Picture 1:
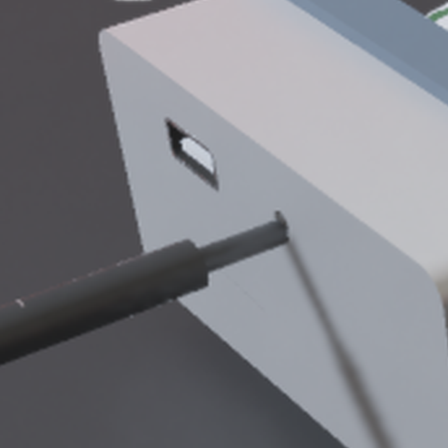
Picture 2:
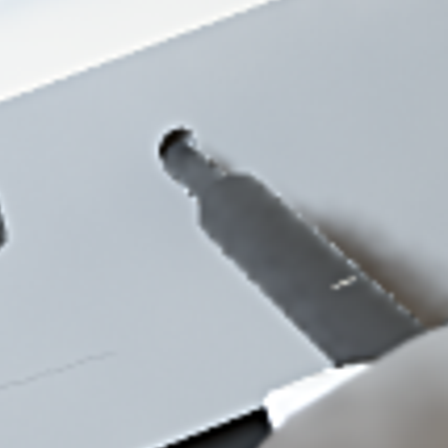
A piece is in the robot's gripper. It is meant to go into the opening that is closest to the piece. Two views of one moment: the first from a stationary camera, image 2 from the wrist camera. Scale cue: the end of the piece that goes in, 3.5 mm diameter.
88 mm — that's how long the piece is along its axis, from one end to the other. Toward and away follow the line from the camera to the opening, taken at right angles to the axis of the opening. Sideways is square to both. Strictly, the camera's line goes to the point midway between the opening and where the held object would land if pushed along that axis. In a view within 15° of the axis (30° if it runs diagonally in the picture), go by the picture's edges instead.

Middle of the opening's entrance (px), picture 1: (282, 224)
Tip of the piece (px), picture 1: (282, 231)
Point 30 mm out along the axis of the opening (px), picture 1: (63, 308)
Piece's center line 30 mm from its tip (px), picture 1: (62, 312)
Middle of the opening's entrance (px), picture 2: (177, 147)
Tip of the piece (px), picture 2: (180, 158)
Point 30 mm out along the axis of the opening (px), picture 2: (322, 287)
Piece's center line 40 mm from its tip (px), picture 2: (383, 350)
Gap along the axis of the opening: 0 mm
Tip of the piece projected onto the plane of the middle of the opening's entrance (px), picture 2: (179, 157)
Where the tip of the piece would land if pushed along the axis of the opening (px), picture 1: (283, 231)
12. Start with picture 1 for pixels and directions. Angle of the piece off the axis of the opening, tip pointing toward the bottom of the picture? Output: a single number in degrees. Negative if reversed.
1
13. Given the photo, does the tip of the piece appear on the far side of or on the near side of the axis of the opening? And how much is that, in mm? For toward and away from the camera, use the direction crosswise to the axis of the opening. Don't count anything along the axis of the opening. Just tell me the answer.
Far side, 1 mm
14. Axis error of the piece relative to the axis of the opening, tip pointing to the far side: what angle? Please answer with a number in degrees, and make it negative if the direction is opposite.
0
